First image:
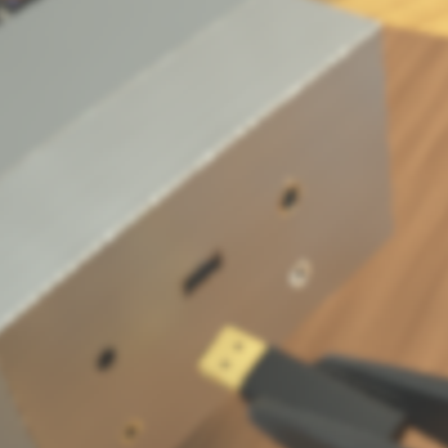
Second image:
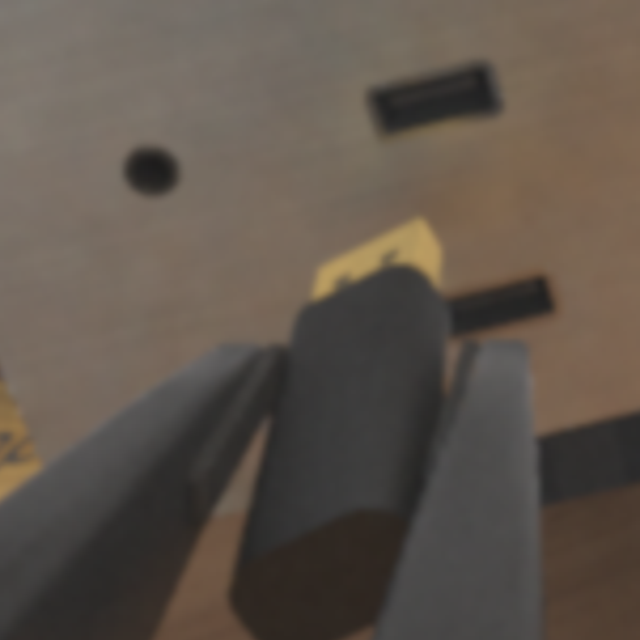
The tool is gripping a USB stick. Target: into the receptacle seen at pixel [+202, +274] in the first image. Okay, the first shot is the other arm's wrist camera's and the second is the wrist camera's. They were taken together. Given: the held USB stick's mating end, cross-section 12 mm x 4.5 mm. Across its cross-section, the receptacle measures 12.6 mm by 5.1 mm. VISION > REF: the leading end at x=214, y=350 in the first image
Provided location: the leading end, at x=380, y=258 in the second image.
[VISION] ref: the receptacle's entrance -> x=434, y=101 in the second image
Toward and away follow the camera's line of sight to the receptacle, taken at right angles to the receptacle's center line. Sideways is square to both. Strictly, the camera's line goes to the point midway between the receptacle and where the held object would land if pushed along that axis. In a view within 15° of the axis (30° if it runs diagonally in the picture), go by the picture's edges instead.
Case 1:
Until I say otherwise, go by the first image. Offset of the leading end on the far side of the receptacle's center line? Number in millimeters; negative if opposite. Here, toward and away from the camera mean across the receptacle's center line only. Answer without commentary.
+6
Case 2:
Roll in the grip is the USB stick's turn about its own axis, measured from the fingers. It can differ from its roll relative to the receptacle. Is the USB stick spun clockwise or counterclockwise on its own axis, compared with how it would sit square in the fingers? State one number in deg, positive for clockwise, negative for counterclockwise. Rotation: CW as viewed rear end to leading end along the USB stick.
-26
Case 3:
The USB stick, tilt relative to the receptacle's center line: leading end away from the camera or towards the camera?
towards
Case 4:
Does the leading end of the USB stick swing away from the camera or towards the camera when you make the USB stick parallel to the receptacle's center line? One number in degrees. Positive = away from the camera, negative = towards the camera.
+5
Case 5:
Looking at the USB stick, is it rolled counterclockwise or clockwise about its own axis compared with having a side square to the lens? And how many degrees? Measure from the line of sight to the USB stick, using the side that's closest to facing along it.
Can't tell exactly from this view: probably between 31° clockwise and 5° counterclockwise. A closer look or another angle would help.
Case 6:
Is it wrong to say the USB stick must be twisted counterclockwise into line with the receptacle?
Yes
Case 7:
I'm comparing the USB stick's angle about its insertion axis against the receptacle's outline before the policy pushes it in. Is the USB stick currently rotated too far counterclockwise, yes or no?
Yes.
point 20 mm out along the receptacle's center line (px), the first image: x=268, y=309
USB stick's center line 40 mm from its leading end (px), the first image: x=360, y=428
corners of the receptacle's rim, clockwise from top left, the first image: x=182, y=282, x=219, y=250, x=222, y=265, x=186, y=298
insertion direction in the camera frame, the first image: [-0.81, -0.36, 0.45]
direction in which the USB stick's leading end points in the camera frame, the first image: [-0.85, -0.38, 0.38]
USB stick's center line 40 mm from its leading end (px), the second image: x=343, y=509
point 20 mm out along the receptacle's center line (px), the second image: x=412, y=172
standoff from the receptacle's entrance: 9 mm
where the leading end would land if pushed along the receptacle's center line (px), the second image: x=392, y=222
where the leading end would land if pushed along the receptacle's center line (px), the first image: x=187, y=333
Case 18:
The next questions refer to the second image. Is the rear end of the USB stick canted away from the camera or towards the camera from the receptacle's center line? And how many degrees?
away, 1°
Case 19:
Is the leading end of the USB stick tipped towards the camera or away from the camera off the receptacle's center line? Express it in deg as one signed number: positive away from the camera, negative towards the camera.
-1
